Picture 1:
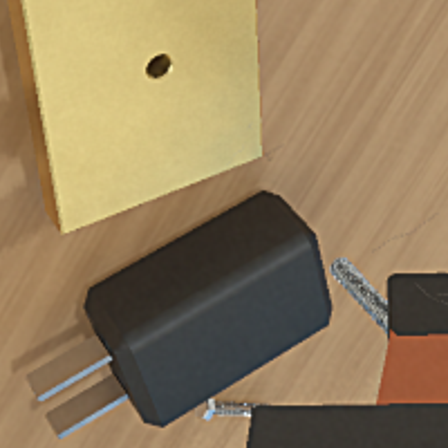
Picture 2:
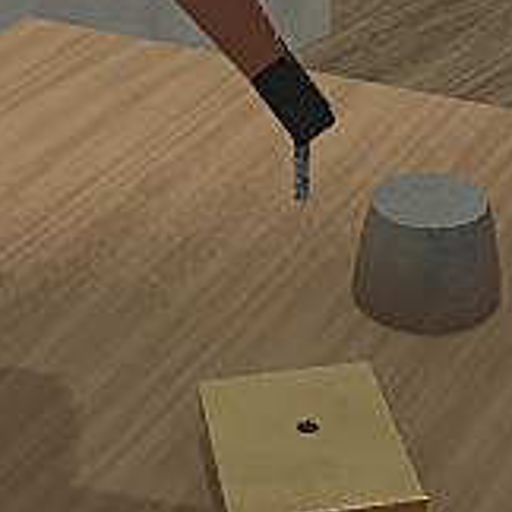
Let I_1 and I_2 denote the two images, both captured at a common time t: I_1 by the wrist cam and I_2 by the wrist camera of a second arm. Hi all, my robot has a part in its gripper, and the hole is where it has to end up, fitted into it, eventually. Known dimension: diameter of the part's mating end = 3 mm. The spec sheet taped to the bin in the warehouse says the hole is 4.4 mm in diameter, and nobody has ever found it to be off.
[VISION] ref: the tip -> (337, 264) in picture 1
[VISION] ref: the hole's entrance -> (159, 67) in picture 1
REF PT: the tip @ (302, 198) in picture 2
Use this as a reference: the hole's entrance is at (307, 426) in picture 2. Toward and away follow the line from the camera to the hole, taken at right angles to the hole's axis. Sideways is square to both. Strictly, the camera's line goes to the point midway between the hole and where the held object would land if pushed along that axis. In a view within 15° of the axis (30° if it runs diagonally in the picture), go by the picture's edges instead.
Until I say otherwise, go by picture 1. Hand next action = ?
It's lined up and straight, so push it straight in.
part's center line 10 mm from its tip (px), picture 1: (379, 309)
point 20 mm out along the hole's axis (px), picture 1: (217, 130)
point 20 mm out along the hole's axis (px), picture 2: (306, 348)
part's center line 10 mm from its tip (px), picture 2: (302, 152)
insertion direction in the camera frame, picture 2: [0.01, 0.88, 0.47]
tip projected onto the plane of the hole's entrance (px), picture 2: (304, 426)
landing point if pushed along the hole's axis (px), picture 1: (156, 67)

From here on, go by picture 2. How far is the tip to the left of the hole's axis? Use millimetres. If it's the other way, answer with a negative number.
+0.6
